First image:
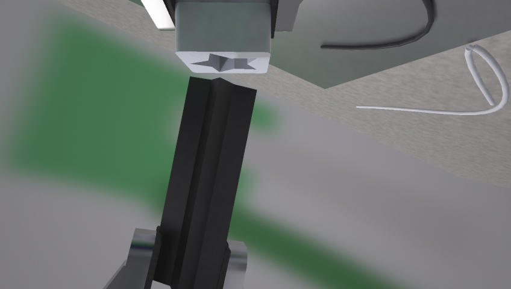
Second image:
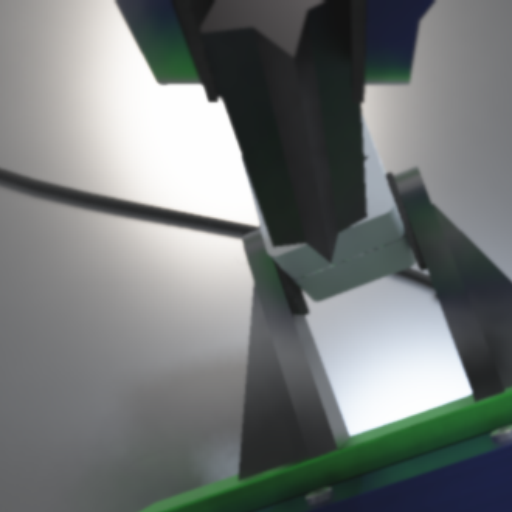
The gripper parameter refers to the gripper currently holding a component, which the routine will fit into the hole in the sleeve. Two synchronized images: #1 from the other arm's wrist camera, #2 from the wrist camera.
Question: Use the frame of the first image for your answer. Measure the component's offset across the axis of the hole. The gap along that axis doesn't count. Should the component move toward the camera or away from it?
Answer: away
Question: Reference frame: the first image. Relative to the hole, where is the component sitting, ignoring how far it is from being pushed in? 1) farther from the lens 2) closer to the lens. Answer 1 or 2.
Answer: 2
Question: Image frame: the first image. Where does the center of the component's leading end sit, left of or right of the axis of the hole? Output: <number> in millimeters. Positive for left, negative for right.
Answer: 0.5
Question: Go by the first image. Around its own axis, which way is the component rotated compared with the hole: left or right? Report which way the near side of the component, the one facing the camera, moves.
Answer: right
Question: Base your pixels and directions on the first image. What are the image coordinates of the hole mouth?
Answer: [226, 63]
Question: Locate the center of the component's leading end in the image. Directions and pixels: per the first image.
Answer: [224, 85]
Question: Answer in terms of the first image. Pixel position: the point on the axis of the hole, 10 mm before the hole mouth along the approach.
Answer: [226, 97]
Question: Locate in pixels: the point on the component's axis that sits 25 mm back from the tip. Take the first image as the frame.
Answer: [205, 181]
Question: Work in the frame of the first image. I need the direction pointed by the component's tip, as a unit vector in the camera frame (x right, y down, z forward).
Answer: [0.20, -0.98, -0.01]
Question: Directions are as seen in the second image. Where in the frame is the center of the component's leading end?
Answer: [315, 218]
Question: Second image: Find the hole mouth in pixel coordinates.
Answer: [313, 179]
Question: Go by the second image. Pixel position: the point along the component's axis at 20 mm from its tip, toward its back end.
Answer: [302, 154]
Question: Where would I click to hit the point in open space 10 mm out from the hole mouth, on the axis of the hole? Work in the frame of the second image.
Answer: [297, 152]
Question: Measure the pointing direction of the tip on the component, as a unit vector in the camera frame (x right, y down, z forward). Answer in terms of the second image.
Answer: [0.05, 0.26, 0.97]
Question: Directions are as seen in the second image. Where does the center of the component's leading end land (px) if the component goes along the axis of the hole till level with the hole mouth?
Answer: [328, 237]
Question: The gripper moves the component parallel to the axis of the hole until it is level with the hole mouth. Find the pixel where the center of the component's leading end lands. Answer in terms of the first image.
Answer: [224, 51]
